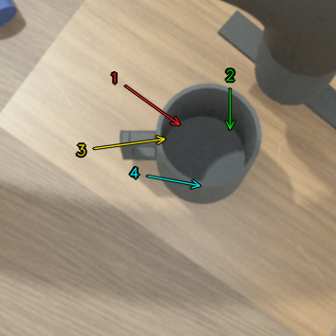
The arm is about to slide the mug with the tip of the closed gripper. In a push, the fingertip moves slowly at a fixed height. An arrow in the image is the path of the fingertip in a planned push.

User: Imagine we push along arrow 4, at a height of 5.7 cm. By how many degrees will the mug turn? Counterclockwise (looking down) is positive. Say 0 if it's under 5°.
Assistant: 28
